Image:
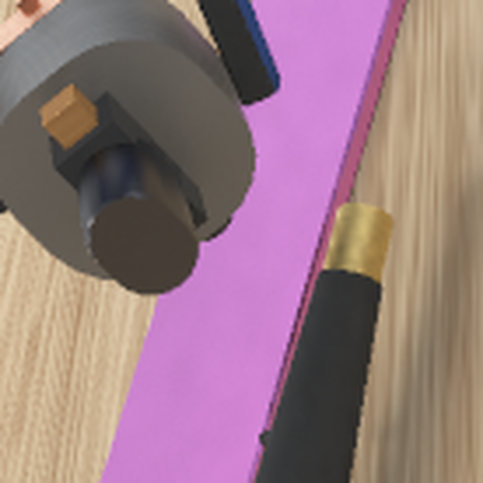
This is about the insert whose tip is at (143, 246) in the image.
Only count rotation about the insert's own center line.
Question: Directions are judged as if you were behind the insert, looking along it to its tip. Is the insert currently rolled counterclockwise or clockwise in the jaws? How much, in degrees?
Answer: 17.4 deg clockwise

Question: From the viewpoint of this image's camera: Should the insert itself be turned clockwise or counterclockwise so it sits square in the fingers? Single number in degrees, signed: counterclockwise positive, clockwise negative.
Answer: -17.4

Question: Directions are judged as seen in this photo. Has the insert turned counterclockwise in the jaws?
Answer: Yes
